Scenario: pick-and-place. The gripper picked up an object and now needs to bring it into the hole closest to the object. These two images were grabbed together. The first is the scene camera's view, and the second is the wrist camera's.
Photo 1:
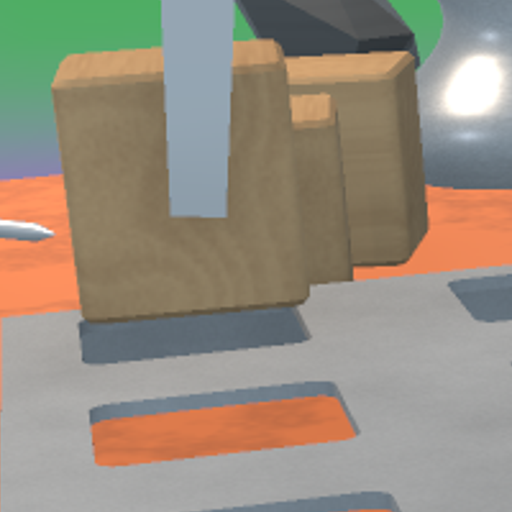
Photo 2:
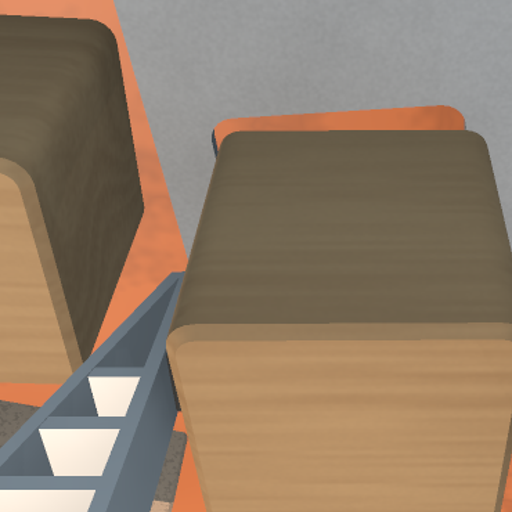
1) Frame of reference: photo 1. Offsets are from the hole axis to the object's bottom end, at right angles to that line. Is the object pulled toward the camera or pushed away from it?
pulled

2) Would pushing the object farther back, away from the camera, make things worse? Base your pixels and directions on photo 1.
No

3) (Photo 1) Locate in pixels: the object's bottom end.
x=197, y=294

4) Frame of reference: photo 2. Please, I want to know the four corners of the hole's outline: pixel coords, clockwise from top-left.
x=206, y=119, x=466, y=103, x=464, y=295, x=250, y=307

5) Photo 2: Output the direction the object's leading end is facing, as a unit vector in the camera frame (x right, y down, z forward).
[-0.01, -0.64, 0.77]

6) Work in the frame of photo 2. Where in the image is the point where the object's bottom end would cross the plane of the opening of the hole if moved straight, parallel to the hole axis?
x=355, y=207

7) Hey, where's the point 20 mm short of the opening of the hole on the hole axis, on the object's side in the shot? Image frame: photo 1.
x=178, y=214

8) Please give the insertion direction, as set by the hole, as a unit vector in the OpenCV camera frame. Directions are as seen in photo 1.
[0.06, 0.94, 0.34]

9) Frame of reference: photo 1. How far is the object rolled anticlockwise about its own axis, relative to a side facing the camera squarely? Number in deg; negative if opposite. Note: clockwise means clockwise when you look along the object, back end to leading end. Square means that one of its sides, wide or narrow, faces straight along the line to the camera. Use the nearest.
-1

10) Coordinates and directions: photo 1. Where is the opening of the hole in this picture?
x=192, y=330

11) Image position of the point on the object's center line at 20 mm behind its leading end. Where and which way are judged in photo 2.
x=353, y=324

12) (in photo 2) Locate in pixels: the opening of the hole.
x=347, y=215

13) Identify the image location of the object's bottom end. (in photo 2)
x=355, y=232

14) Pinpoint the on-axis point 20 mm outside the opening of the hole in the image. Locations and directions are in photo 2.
x=344, y=300

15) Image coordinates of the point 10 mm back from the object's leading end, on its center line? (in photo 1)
x=190, y=236

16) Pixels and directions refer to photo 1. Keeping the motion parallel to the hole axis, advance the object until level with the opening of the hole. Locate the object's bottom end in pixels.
x=201, y=331

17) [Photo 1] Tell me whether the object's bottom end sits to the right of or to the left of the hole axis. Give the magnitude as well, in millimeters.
1.6 mm right

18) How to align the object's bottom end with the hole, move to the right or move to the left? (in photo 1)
Left

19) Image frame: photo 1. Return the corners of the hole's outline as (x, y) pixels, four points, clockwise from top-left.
x=77, y=319, x=291, y=297, x=314, y=341, x=83, y=366

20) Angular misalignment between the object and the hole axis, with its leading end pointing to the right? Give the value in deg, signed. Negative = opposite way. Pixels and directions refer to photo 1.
0

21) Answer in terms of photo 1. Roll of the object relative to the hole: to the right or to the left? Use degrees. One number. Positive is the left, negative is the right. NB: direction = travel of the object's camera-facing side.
4
